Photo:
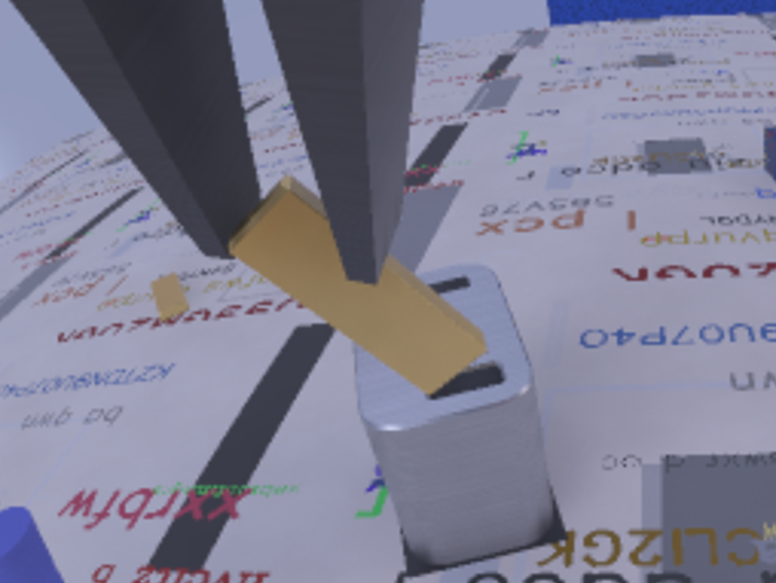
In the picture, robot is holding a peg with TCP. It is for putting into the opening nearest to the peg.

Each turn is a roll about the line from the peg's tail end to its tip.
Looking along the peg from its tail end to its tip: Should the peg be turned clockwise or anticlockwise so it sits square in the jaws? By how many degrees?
clockwise, 28°
